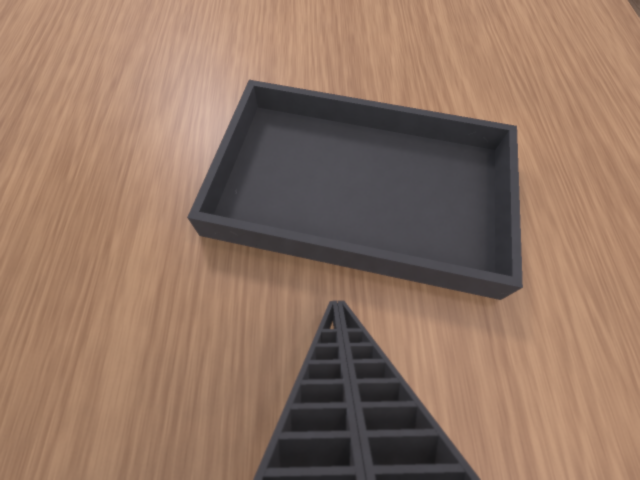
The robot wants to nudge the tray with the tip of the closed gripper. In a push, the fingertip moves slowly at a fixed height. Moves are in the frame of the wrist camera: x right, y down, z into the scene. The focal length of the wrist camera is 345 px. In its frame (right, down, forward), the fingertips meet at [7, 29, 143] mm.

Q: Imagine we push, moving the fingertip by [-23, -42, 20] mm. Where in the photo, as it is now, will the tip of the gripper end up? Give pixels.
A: [285, 211]

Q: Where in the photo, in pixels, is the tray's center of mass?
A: [361, 183]

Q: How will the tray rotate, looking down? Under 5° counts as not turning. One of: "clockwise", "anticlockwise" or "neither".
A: clockwise

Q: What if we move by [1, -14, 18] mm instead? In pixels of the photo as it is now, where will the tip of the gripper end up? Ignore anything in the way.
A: [337, 270]

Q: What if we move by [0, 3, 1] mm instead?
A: [336, 315]

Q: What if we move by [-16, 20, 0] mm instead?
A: [298, 356]
